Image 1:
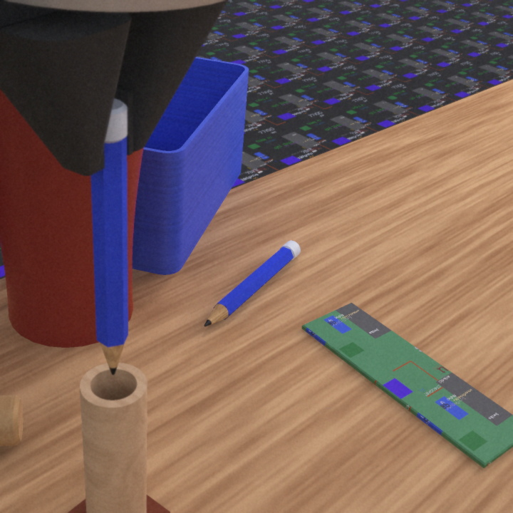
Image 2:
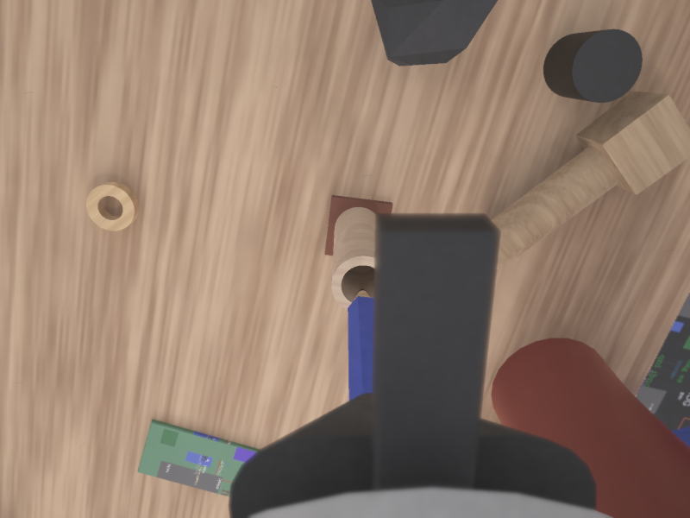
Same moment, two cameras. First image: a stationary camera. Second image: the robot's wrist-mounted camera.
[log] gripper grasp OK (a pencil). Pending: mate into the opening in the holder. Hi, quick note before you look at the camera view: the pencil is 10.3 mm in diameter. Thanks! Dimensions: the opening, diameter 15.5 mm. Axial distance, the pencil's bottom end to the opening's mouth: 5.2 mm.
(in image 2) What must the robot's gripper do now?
It's lined up and straight, so push it straight in.
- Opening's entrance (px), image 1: (113, 384)
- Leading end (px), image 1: (113, 373)
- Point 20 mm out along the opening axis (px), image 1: (112, 337)
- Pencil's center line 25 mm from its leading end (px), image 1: (112, 313)
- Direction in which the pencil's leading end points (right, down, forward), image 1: [-0.08, 0.84, 0.54]
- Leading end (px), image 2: (362, 289)
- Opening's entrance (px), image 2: (362, 285)
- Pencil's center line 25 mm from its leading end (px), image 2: (364, 323)
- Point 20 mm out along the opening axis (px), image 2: (365, 310)
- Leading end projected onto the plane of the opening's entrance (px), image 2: (361, 284)
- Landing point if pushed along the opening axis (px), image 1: (113, 385)

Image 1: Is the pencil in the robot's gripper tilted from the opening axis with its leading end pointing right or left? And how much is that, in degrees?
0 deg

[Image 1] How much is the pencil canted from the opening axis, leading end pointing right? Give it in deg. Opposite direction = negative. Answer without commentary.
0
